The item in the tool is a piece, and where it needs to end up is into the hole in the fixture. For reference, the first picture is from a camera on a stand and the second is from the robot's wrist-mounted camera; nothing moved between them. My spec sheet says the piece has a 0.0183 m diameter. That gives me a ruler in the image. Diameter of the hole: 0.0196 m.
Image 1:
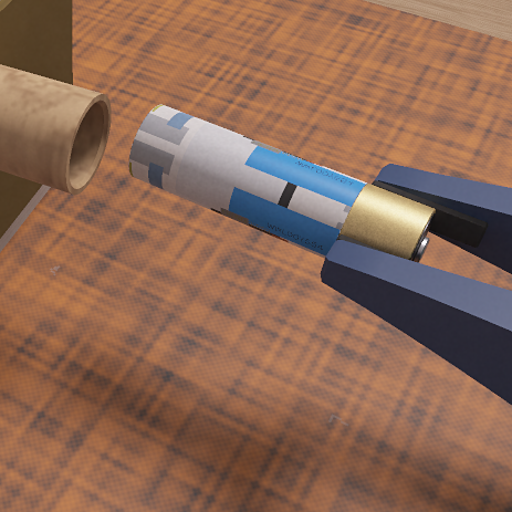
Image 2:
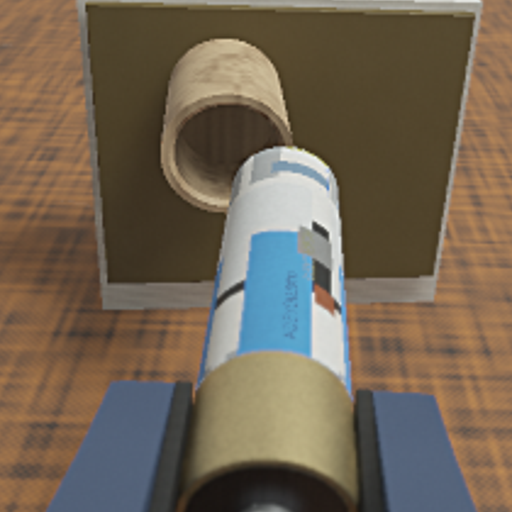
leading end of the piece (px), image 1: (147, 140)
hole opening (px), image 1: (89, 145)
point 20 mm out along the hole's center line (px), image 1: (169, 169)
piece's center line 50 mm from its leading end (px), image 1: (348, 222)
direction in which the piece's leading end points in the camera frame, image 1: [-0.83, -0.41, 0.38]
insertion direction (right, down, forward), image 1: [-0.89, -0.32, 0.33]
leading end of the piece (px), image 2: (284, 193)
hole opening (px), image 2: (228, 155)
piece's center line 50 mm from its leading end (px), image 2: (273, 409)
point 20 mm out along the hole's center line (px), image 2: (230, 211)
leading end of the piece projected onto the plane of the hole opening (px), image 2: (280, 165)
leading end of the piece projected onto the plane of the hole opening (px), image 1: (106, 128)
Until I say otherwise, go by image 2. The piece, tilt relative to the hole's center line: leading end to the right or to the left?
right
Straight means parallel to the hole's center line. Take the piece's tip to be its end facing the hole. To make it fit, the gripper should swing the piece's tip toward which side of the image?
Left
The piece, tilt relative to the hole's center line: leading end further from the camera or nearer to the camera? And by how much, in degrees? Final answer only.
0°
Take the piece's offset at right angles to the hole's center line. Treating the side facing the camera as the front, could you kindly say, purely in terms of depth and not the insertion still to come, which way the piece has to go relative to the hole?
Toward the front
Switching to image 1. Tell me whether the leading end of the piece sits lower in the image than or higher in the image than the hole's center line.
higher
